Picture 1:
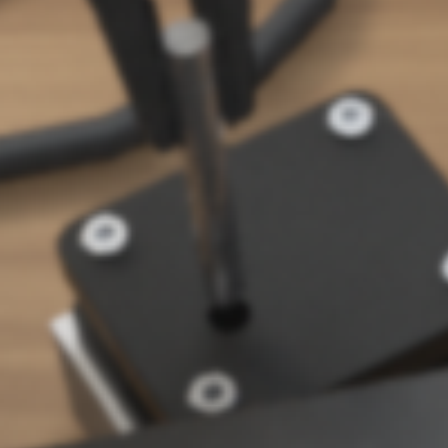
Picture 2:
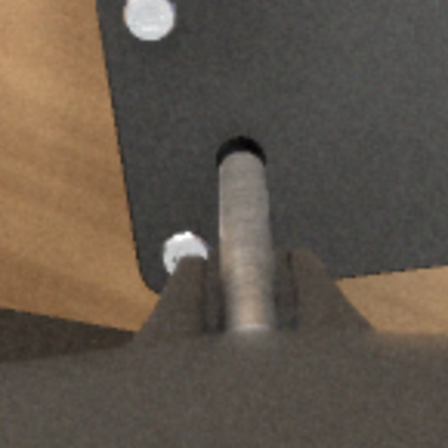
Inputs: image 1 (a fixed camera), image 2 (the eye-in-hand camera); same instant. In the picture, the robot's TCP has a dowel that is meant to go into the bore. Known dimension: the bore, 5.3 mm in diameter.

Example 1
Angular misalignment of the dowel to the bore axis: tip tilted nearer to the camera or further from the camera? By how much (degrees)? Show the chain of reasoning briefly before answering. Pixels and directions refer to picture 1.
If it were straight, the dowel would be seen about 38° from end-on
It's seen about 38° from end-on
Its rear end leans 38 - 38 = 0°
=> 0 degrees
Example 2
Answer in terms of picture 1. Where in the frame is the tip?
(224, 289)
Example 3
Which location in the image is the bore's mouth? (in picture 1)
(229, 314)
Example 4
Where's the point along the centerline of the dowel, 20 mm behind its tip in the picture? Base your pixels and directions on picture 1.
(207, 176)
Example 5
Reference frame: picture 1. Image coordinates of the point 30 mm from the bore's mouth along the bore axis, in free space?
(202, 145)
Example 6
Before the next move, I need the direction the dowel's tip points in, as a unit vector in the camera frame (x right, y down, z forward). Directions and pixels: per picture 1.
[0.08, 0.60, 0.80]
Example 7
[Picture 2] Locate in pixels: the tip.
(241, 174)
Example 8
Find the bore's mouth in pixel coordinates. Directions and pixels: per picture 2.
(240, 160)
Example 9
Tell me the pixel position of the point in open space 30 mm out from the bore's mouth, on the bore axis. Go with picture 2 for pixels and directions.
(247, 271)
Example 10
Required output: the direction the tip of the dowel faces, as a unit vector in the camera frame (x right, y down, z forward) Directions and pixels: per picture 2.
[0.03, -0.33, 0.94]
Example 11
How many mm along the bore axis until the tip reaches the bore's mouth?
4.7 mm
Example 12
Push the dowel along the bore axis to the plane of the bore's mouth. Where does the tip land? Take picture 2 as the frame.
(240, 158)
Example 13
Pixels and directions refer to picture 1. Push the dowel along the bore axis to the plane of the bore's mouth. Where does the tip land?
(228, 314)
